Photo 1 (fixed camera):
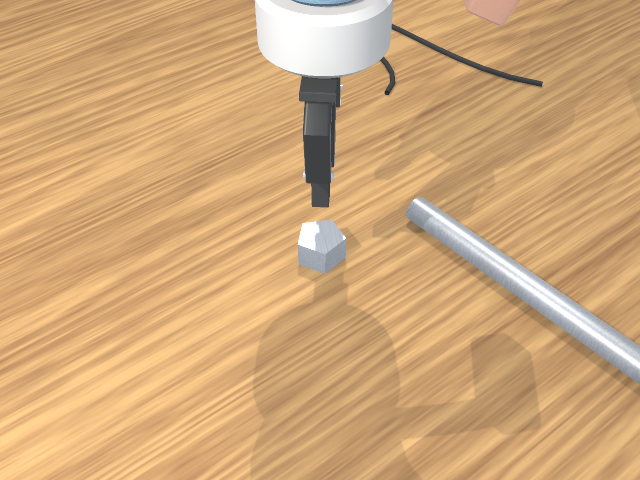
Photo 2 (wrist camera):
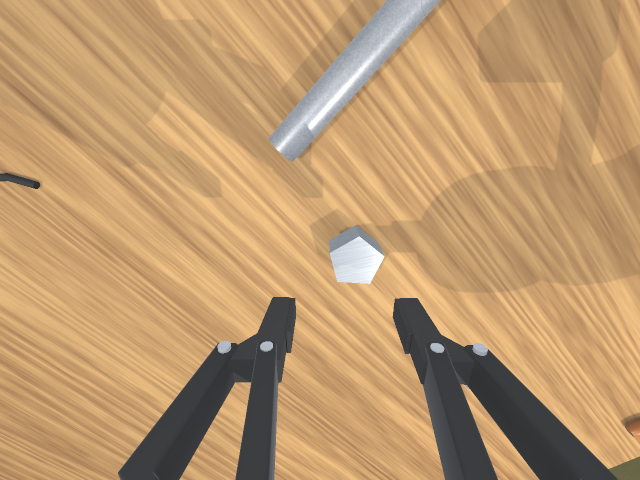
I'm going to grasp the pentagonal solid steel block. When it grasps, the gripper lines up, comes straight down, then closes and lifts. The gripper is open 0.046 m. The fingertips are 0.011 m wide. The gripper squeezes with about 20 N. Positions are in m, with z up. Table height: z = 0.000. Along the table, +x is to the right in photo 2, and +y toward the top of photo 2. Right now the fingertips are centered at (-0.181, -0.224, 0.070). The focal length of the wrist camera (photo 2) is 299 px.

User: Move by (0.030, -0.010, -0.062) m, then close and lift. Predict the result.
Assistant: A finger hits the pentagonal solid steel block on the way in.

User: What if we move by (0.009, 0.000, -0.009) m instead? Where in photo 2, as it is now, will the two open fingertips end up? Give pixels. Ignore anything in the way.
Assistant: (315, 296) and (408, 296)

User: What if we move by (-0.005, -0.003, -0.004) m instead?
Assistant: (286, 307) and (380, 308)

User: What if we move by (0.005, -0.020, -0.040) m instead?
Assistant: (310, 295) and (385, 296)

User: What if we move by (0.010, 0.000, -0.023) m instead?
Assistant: (318, 282) and (403, 282)

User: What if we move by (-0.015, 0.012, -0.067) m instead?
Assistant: (281, 231) and (350, 231)

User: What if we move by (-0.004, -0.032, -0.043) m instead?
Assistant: (297, 309) and (368, 309)

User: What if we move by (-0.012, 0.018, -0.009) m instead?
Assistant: (271, 263) and (368, 264)
